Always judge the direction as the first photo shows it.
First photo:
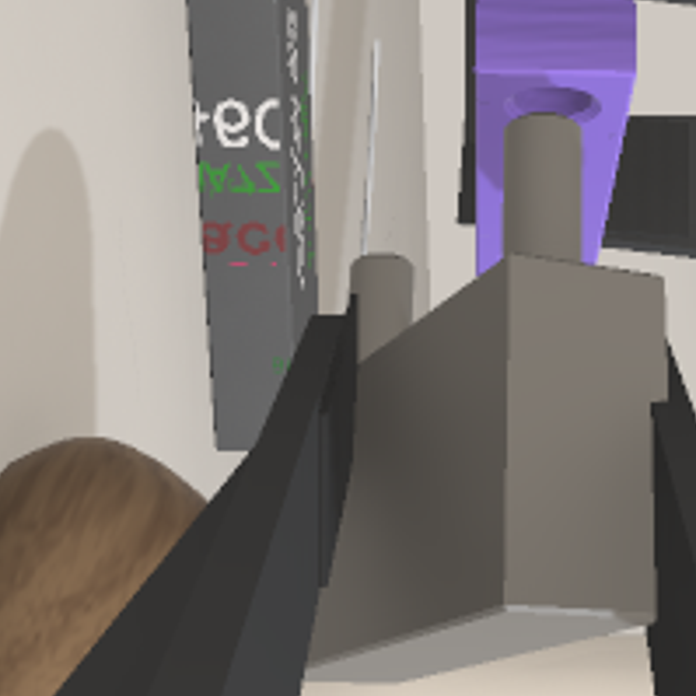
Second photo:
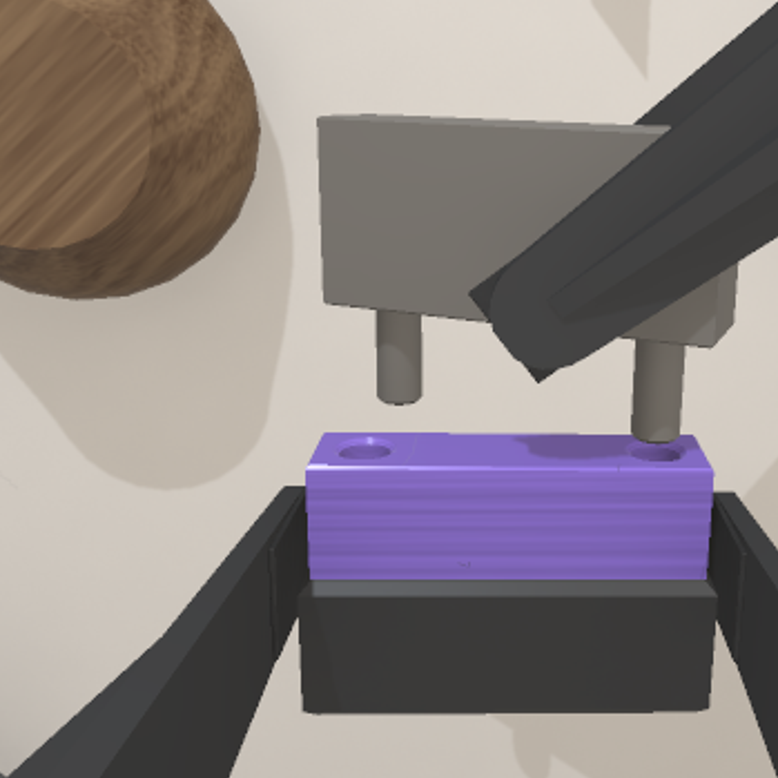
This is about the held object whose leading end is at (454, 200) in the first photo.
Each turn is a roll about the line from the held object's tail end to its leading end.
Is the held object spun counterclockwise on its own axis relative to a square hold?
no
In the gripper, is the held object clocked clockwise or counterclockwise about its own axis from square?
clockwise
